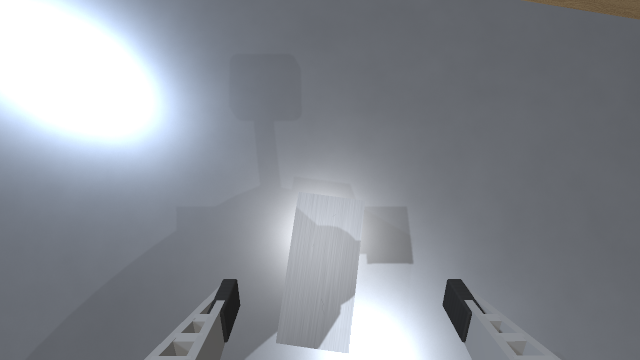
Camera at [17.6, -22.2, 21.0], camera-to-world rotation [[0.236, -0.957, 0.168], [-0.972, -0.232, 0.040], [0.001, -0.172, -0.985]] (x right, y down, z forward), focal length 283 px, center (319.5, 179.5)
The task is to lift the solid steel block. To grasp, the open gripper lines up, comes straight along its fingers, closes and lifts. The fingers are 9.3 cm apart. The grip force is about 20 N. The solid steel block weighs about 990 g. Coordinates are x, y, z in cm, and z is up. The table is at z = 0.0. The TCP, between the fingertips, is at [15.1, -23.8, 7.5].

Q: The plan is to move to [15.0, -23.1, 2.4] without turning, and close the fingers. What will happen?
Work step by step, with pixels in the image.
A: Open fingertips: [250, 272] and [397, 272]
Their height above the table: 2.4 cm
Way in: clear.
The fingers overlap it by 1.5 cm from their tips.
Width at the pads: 4.4 cm
Once gripped, the pads press on it about 5° from head-on.
Weight: about 990 g
Center of mass: [322, 265]
The pads can hold that.
Answer: It's held firmly, and lifts cleanly.

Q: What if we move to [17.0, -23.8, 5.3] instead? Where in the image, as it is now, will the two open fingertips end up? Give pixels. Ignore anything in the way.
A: [260, 246] and [432, 246]

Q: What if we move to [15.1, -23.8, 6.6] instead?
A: [244, 287] and [435, 287]

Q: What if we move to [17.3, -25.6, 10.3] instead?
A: [282, 260] and [535, 260]

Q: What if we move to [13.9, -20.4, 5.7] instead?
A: [178, 292] and [358, 291]

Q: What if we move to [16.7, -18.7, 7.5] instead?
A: [144, 230] and [342, 230]

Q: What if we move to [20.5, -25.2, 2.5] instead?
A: [303, 196] and [445, 196]
